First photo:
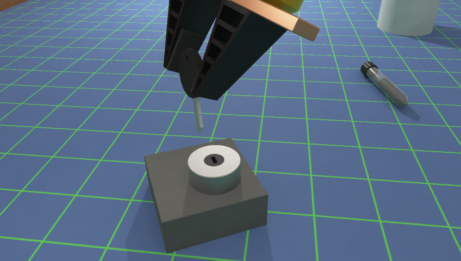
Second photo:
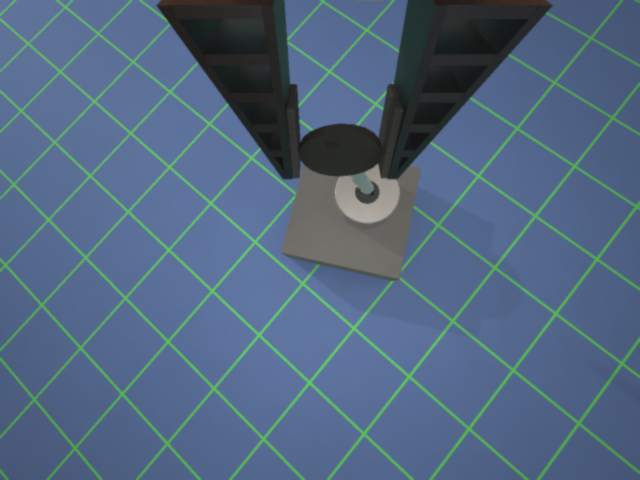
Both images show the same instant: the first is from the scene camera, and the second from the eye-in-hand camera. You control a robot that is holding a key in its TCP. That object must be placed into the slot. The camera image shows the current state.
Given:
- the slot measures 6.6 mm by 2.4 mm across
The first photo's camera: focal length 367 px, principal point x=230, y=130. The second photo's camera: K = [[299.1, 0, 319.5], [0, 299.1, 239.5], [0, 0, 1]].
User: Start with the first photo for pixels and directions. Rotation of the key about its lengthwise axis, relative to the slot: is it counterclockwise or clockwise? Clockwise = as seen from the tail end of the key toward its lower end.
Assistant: counterclockwise
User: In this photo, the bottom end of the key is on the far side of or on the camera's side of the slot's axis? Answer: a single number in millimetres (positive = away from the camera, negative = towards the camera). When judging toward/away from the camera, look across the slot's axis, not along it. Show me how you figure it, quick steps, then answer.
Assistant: The first photo: lower end at x=200, y=132, slot at x=214, y=159
The second photo: lower end at x=368, y=191, slot at x=367, y=191
Let g be the gap along the axis, d the offset away from the first photo's camera, and s the offset to the right in the first photo
s ≈ -6.9 mm
In the first photo it looks 15.7 mm out along the axis: 0.8 g + 0.6 d + 0.01 s = 15.7
In the second photo it looks 0.3 mm across the axis (right is positive): -0.97 d + 0.23 s = 0.3
Solving: g = 21.2 mm, d = -1.9 mm
So: -1.9
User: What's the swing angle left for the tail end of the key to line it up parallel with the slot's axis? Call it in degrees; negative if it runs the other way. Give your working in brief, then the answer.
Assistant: Lower end at x=200, y=132
30 mm back along its center line: x=192, y=78
If it were straight, that would be at x=196, y=82
The difference has a component of 4.3 px left
At about 1.92 px/mm, that's 4.3 / 1.92 = 2.2 mm
Its tail end leans asin(2.2 / 30) = 4° that way, so its lower end points right
So: -4
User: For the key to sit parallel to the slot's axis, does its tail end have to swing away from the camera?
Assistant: no
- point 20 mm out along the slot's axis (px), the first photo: x=212, y=131
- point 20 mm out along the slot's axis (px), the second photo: x=370, y=176
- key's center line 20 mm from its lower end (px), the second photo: x=352, y=170
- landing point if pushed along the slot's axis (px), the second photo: x=364, y=205
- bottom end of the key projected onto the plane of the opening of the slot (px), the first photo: x=202, y=162
